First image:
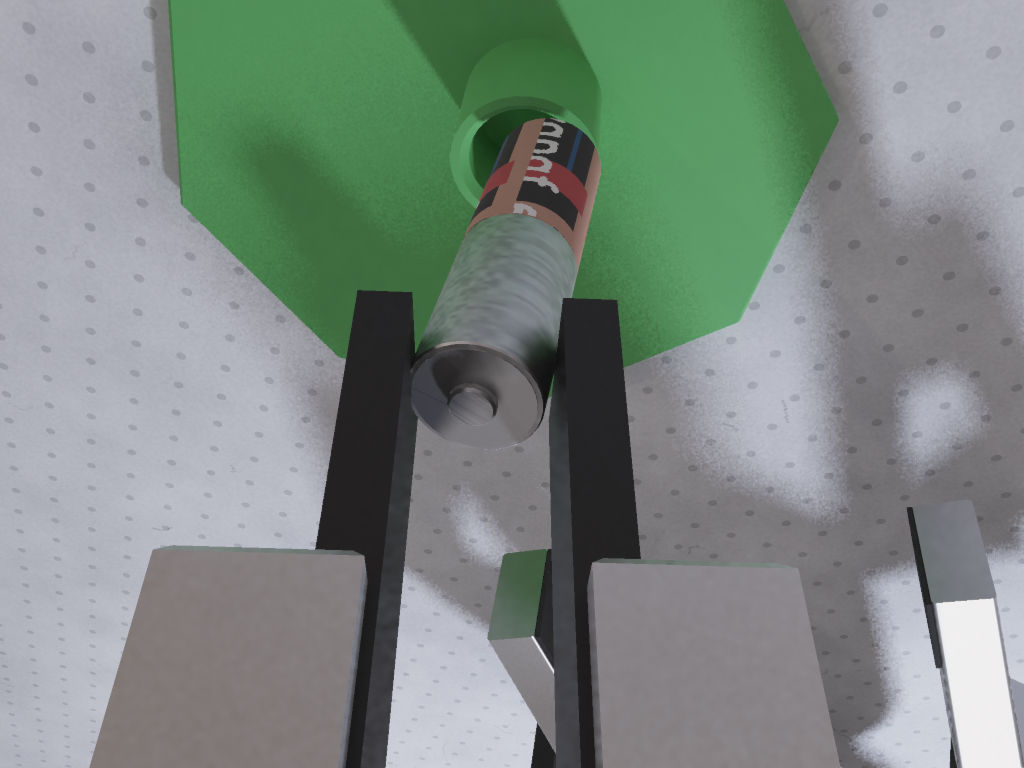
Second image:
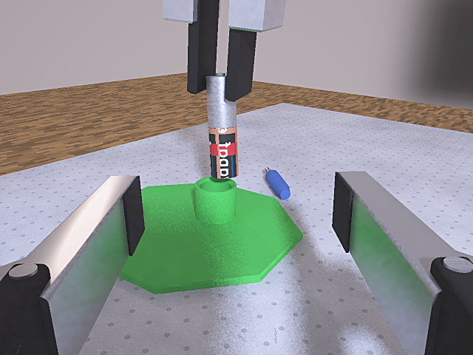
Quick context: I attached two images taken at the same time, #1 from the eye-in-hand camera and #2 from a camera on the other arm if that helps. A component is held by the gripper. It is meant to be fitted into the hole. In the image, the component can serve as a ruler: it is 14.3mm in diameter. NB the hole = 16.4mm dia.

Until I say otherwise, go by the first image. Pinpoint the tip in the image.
(549, 165)

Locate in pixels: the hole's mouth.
(524, 164)

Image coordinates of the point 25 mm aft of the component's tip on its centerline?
(518, 263)

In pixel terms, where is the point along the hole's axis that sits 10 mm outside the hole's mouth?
(518, 204)

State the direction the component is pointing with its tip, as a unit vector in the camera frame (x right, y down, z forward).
[0.18, -0.64, 0.75]

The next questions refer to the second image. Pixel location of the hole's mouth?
(215, 184)

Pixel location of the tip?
(224, 175)

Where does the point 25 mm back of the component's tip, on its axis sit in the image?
(222, 127)

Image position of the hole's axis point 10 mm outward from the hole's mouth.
(215, 165)

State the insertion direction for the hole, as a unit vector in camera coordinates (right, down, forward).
[-0.02, 0.93, 0.37]

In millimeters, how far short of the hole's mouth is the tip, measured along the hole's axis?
4.4 mm

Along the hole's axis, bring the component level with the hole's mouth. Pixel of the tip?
(224, 183)

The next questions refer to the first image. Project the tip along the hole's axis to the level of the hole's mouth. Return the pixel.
(551, 148)

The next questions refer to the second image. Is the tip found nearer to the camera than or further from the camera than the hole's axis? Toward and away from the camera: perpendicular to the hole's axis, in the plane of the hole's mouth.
further

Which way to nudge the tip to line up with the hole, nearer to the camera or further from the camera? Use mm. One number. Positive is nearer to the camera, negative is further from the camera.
1.1

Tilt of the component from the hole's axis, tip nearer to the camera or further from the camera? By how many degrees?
6 deg nearer

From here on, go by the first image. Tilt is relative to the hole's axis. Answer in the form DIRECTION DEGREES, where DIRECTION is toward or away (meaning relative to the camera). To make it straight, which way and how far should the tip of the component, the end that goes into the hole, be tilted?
toward 4
